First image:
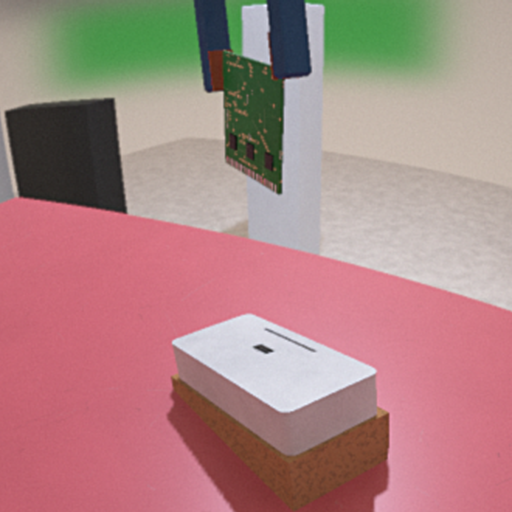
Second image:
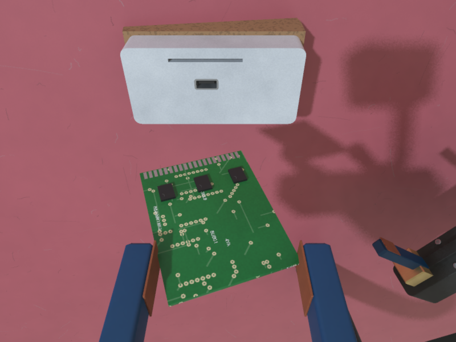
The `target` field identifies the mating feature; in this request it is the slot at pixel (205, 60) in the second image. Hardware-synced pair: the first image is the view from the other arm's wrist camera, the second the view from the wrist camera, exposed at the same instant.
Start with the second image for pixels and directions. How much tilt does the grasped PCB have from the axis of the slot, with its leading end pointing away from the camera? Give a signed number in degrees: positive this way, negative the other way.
-2
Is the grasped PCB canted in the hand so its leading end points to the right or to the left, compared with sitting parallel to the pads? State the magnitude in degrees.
19° left
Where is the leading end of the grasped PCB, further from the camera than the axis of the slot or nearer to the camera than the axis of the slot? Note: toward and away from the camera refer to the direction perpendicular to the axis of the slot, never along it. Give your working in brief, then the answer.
The second image: leading end at (192, 162), slot at (205, 60)
The first image: leading end at (252, 177), slot at (288, 339)
Let g be the gap along the axis, d the offset away from the second image's camera, and s the offset to the right in the second image
s ≈ -0.1 mm
In the second image it looks 40.1 mm out along the axis: 0.39 g + 0.92 d = 40.1
In the first image it looks 73.5 mm out along the axis: 0.92 g - 0.16 d - 0.36 s = 73.5
Solving: g = 81.4 mm, d = 9.1 mm
=> Further
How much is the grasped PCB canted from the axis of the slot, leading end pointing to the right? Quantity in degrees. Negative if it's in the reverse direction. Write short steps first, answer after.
Leading end at (192, 162)
50 mm back along its center line: (233, 270)
If it were straight, that would be at (178, 271)
The difference has a component of 55.1 px to the right
At about 3.29 px/mm, that's 55.1 / 3.29 = 16.7 mm
Its back end leans asin(16.7 / 50) = 20° that way, so its leading end points to the left
=> -20
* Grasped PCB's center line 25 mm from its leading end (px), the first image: (251, 125)
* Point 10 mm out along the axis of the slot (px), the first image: (286, 320)
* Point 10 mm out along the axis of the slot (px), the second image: (204, 67)
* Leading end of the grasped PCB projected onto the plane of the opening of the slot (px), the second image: (203, 74)
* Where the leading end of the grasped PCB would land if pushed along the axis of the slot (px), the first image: (272, 344)
